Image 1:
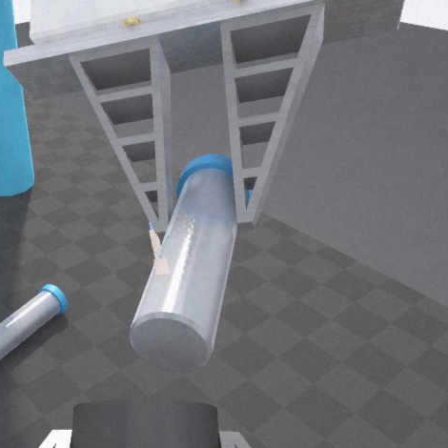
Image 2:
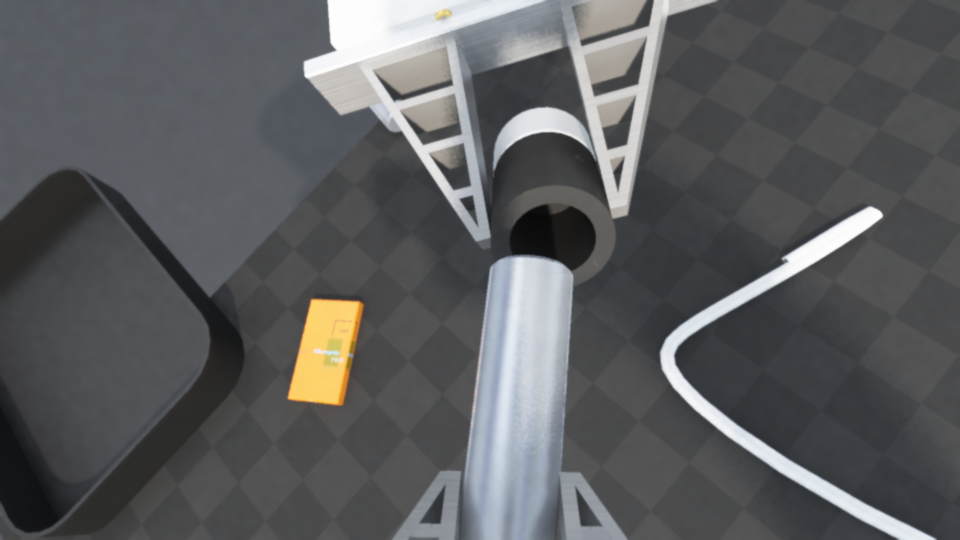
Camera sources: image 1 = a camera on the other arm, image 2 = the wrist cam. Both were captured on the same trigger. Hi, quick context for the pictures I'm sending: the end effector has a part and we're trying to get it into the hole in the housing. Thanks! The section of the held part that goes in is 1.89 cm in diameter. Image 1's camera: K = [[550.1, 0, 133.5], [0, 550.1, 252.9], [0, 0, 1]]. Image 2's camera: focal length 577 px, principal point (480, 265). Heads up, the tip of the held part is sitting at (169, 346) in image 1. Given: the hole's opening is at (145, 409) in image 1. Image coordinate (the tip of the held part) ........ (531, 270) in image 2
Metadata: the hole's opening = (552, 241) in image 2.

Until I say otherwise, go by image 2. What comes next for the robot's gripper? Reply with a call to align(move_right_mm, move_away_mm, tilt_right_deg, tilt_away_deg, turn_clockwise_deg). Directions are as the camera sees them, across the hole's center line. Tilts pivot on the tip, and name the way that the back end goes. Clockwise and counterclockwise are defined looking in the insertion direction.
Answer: align(5.5, 1.1, 9, -31, 0)
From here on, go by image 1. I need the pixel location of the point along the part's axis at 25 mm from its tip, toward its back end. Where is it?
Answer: (189, 275)
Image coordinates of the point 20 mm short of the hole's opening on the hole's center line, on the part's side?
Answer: (145, 319)
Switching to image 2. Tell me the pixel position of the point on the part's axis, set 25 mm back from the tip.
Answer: (521, 378)
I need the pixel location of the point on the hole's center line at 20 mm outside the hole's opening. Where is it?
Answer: (558, 290)
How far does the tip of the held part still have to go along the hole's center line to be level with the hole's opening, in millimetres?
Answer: 13.3 mm
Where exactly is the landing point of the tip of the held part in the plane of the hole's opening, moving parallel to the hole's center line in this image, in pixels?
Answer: (529, 239)
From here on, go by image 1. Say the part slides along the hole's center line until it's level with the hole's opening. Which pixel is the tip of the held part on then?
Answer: (170, 408)
